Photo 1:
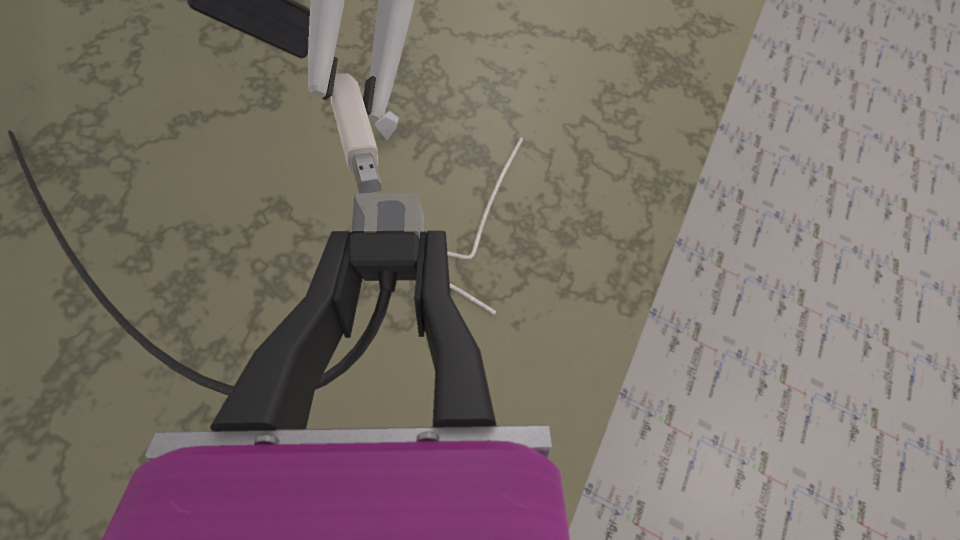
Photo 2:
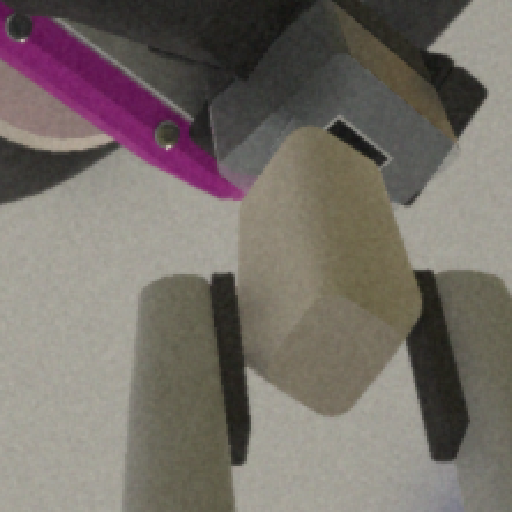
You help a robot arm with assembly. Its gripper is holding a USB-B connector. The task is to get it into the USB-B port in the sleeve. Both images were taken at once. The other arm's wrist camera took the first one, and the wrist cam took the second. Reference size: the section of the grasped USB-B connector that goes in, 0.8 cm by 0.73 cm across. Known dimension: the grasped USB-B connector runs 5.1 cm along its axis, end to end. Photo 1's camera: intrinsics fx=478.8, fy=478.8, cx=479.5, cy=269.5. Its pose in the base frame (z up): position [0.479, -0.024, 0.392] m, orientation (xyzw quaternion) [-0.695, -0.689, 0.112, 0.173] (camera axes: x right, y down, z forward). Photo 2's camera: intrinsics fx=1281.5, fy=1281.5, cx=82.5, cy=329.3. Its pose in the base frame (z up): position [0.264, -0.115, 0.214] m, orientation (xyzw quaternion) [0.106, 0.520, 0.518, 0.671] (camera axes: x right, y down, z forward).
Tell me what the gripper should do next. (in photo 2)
Tilt the USB-B connector's back end 19 degrees further from the camera, pivoting on its tip. Twist it 10 degrees clockwise, as seen from its back end. Move the USB-B connector 4 mm to the right and 6 mm further from the camera. Then slide it straight in.
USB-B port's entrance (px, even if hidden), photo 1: (390, 206)
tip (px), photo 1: (370, 186)
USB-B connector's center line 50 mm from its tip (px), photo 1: (342, 85)
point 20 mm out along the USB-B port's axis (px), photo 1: (392, 154)
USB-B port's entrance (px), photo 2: (339, 160)
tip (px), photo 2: (304, 163)
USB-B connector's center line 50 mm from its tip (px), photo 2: (330, 349)
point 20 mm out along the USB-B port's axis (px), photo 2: (369, 267)
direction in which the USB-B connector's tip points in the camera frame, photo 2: [0.12, -0.39, 0.91]
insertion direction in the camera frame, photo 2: [-0.01, -0.66, 0.75]
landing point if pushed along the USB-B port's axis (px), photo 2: (295, 126)
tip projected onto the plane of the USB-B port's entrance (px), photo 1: (369, 206)
